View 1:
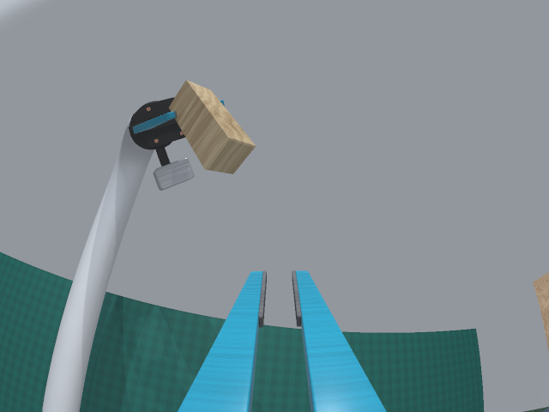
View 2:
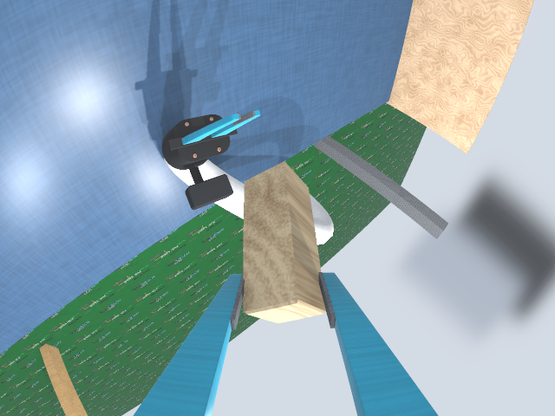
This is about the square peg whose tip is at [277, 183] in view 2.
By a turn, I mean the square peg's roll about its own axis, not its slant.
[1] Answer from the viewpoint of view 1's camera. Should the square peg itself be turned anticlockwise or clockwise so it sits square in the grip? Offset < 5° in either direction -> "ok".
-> Anticlockwise

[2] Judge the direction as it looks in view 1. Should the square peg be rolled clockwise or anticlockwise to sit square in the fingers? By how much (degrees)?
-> 32° anticlockwise

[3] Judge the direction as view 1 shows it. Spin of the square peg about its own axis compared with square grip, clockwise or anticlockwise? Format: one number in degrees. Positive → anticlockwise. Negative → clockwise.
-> -32

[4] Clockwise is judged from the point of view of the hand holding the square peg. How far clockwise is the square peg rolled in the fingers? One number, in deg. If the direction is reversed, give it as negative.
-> -32

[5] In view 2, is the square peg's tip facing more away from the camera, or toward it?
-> Away

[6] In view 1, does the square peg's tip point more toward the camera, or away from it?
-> Toward
